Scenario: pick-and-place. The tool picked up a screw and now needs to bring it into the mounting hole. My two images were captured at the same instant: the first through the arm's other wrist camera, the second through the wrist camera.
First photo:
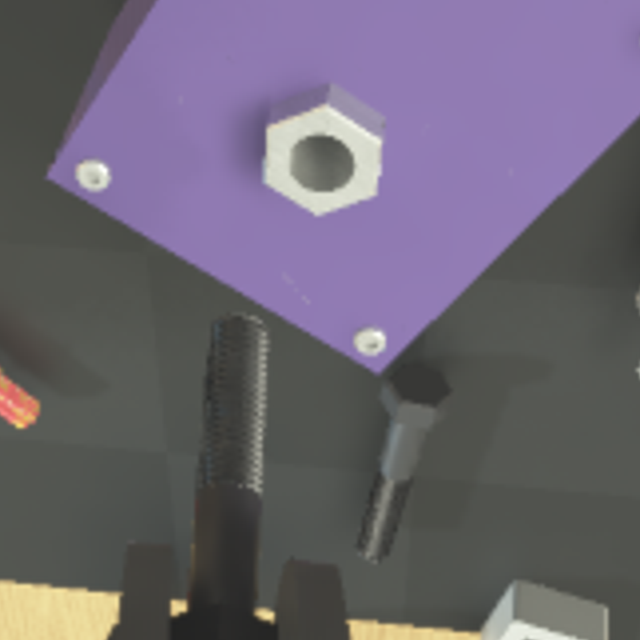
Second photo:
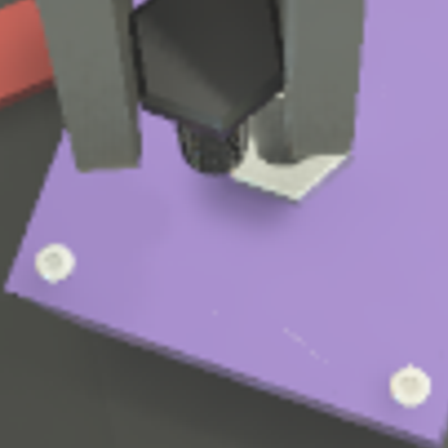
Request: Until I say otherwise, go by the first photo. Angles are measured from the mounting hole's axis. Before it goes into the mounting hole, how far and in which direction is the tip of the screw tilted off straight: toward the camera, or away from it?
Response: 4° toward the camera
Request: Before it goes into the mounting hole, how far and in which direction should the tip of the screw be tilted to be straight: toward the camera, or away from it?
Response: 4° away from the camera
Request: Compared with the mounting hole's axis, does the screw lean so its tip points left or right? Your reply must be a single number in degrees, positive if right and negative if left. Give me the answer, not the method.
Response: -7
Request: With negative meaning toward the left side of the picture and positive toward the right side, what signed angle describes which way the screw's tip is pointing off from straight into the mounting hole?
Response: -7°
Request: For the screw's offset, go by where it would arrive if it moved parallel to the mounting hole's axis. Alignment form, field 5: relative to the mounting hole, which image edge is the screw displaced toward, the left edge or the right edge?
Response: Left edge
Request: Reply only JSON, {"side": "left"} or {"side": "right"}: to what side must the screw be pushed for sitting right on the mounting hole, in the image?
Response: {"side": "right"}
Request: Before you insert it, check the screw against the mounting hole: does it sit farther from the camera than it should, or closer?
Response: Farther
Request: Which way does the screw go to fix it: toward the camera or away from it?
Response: Toward the camera, 7.6 mm.
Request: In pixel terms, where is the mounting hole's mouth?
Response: (321, 164)
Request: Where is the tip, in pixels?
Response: (239, 333)
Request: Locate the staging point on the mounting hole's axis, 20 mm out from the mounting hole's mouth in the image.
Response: (301, 253)
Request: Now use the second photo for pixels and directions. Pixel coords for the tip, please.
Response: (214, 142)
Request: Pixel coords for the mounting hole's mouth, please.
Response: (284, 132)
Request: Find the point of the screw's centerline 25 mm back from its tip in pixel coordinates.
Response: (211, 102)
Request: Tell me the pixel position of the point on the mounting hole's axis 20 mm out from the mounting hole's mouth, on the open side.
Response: (267, 94)
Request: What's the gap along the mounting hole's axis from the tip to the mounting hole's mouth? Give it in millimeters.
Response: 29.0 mm
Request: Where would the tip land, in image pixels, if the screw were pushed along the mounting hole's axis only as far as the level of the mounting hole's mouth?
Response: (245, 191)
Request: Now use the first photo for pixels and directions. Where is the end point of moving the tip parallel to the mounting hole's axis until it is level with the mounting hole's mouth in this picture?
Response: (273, 199)
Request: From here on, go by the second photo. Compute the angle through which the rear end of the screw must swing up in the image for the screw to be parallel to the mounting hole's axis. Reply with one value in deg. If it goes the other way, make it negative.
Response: 4
